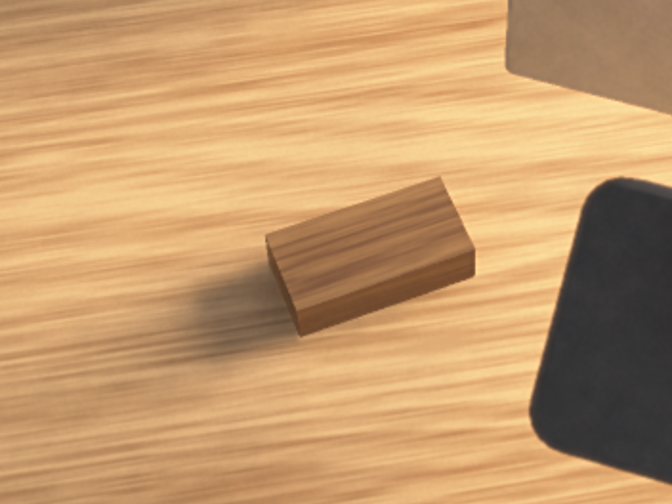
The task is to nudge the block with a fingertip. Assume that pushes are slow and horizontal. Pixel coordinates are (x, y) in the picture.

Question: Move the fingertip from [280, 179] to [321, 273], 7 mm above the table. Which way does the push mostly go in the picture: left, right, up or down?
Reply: down

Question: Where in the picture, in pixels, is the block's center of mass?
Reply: [370, 256]

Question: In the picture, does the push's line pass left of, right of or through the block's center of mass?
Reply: Left of it

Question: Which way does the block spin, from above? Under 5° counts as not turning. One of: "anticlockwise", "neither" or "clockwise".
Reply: anticlockwise
